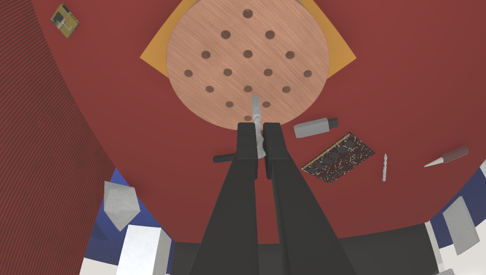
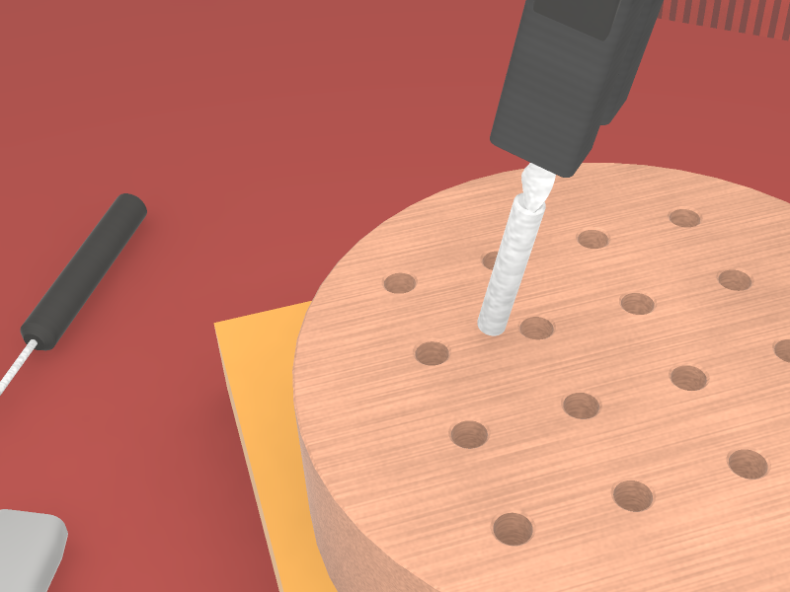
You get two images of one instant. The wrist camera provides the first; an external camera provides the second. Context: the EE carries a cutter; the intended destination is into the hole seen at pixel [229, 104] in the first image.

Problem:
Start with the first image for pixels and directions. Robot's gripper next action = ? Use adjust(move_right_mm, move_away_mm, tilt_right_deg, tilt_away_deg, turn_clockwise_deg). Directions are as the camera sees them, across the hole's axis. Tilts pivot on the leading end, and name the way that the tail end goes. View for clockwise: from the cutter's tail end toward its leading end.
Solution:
adjust(-19.6, 8.6, -1, 12, 0)
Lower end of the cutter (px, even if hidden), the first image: [254, 98]
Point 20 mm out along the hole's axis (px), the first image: [227, 121]
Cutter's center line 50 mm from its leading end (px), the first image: [258, 132]
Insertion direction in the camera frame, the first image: [0.02, -0.71, 0.71]
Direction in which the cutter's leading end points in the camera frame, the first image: [0.00, -0.54, 0.84]
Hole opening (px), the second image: [498, 259]
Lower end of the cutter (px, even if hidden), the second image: [490, 326]
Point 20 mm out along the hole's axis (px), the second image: [500, 178]
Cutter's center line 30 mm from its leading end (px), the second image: [526, 213]
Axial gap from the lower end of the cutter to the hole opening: 1.7 mm
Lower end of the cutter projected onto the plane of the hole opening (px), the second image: [490, 332]
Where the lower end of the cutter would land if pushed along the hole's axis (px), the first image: [254, 97]
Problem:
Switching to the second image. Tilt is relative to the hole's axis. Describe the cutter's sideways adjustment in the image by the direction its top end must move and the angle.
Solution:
Left, 10.6°
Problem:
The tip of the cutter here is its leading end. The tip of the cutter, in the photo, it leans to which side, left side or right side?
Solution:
left
